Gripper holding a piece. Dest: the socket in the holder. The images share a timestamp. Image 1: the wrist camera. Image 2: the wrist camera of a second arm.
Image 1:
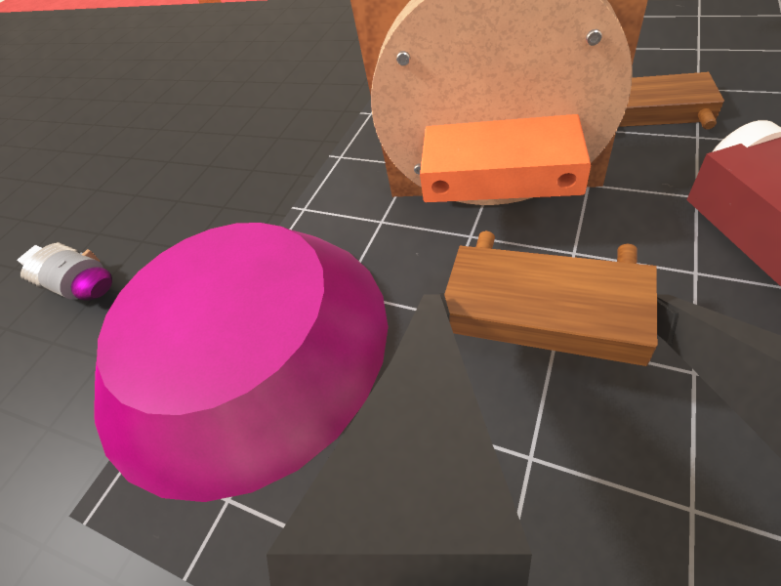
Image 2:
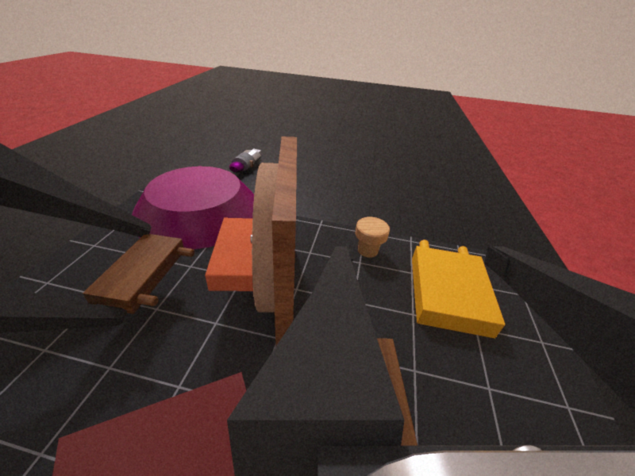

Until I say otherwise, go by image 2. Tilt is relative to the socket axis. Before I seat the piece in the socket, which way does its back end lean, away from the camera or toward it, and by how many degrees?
Away from the camera, by 9.1 degrees.
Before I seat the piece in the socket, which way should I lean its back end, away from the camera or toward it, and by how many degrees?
Toward the camera, by 9.1 degrees.
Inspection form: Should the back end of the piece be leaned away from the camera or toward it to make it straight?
The back end should be leaned 9.1° toward the camera.
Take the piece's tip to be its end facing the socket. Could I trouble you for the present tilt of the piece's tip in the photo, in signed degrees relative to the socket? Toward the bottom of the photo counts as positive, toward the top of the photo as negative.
+7.5°
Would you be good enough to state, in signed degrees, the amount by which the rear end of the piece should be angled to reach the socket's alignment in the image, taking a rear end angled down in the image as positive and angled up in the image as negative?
+7.5°
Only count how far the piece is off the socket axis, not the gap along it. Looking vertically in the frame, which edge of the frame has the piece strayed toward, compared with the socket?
The bottom edge
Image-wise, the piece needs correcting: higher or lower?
Higher
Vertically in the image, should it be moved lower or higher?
Higher
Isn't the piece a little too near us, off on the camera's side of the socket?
Yes
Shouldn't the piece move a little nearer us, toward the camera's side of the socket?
No
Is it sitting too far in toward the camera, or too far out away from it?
Too far in toward the camera
